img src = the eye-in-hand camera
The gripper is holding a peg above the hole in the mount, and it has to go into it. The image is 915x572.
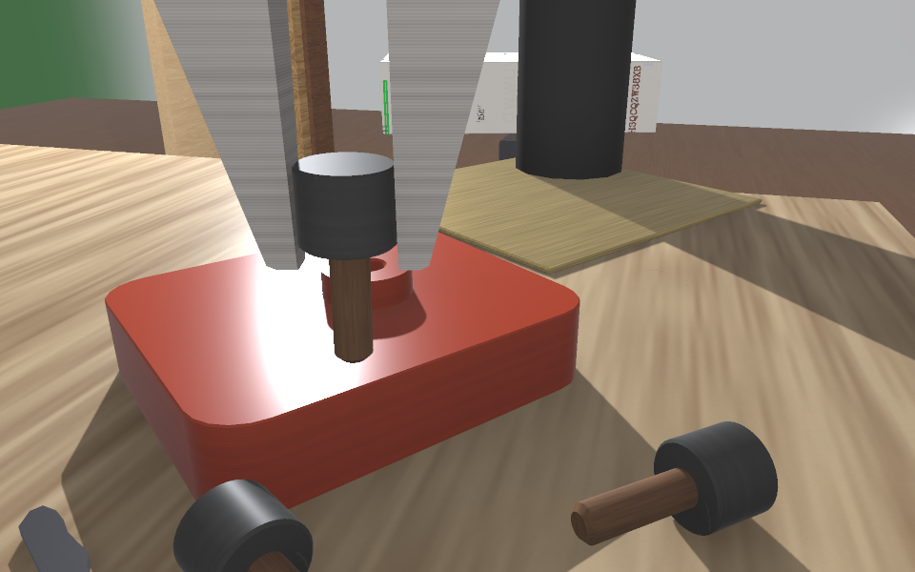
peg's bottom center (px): (354, 356)
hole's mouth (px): (366, 264)
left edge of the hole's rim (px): (348, 265)
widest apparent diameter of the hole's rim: 35 px
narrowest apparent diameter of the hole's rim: 12 px
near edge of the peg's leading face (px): (354, 363)
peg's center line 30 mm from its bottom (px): (346, 189)
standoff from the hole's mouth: 0 mm
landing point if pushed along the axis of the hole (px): (354, 357)
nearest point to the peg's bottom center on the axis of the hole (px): (366, 263)

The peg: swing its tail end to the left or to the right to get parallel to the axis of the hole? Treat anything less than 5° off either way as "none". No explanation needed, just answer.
none

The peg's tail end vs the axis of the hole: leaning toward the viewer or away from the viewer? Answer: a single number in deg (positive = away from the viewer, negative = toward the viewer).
-1

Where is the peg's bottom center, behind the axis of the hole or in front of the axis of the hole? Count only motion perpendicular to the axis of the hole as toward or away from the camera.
in front

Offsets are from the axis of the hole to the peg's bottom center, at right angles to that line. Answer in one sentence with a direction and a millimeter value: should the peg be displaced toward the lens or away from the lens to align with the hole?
It should be displaced 46 mm away from the lens.
